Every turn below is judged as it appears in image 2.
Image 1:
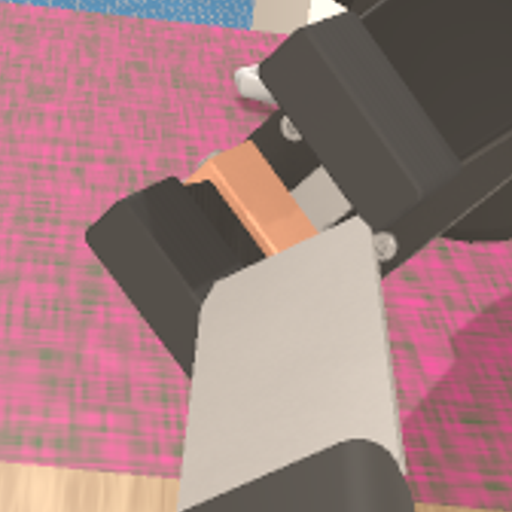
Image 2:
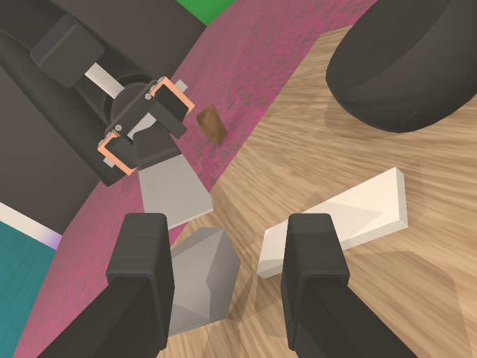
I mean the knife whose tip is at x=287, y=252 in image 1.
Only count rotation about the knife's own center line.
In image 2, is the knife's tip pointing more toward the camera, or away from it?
toward
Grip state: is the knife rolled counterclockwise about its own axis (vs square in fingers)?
no
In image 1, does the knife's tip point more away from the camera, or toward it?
away
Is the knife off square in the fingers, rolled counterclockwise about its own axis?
no
